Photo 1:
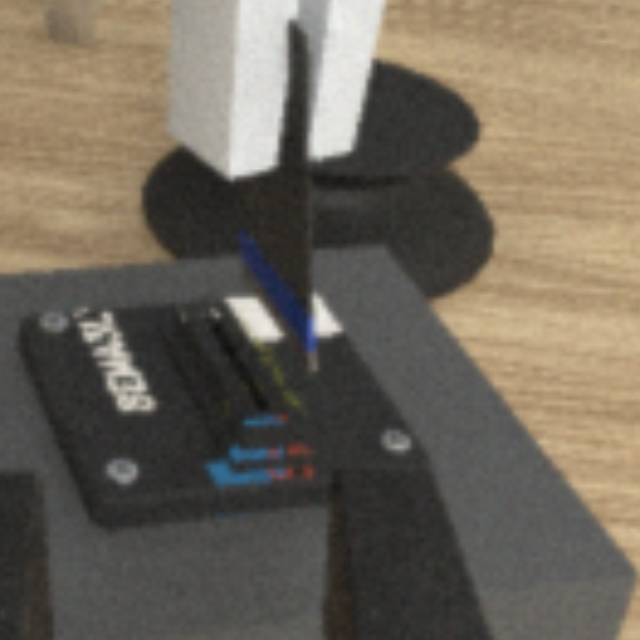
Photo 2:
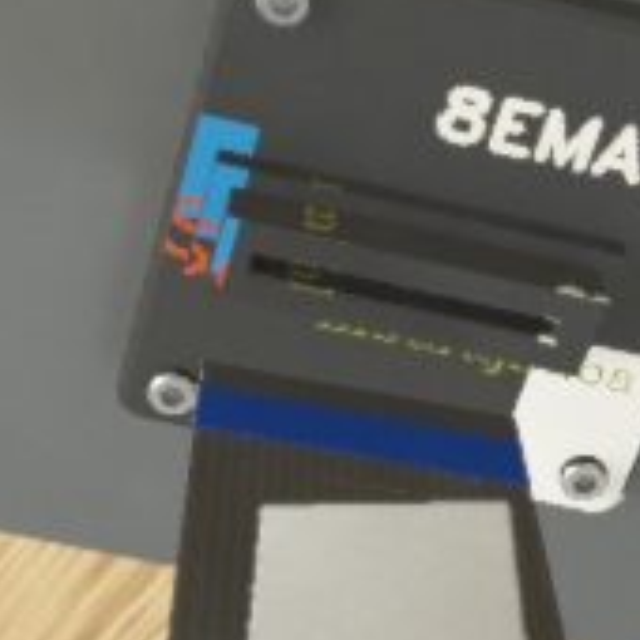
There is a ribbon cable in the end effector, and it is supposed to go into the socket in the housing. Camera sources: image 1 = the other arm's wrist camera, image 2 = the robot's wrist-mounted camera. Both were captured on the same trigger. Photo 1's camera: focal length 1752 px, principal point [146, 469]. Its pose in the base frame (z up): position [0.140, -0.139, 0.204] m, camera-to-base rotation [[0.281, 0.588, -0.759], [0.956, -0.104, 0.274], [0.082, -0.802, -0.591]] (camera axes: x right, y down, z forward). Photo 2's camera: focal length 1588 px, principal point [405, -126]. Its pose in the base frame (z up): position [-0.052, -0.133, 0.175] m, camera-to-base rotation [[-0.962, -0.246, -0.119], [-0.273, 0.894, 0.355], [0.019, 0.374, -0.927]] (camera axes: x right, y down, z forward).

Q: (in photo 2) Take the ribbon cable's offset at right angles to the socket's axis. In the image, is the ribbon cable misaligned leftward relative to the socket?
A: Yes
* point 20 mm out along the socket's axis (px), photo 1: [250, 249]
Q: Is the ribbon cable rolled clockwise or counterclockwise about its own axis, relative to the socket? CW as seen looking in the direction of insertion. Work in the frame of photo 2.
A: counterclockwise
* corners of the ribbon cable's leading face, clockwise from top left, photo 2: [203, 360], [515, 417], [512, 428], [201, 371]
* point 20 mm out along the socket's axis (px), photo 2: [411, 453]
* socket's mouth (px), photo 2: [406, 299]
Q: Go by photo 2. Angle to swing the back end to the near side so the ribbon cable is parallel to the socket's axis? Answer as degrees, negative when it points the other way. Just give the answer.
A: -9
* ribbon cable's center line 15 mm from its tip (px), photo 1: [275, 242]
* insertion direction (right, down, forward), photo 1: [-0.08, 0.80, 0.59]
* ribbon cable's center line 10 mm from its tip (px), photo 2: [363, 460]
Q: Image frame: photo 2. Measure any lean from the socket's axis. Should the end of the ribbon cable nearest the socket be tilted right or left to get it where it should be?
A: right
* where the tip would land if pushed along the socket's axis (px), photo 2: [360, 336]
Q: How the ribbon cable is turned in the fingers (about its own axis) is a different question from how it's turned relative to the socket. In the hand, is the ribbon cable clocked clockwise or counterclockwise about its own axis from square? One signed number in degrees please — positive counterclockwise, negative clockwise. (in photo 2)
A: -14
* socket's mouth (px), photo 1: [235, 358]
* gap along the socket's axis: 8.0 mm
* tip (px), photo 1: [278, 323]
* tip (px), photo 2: [359, 394]
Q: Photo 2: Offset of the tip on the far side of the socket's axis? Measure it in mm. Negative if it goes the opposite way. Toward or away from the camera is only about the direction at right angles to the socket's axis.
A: 4.1
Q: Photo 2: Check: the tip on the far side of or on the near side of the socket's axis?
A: far side
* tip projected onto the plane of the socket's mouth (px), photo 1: [271, 366]
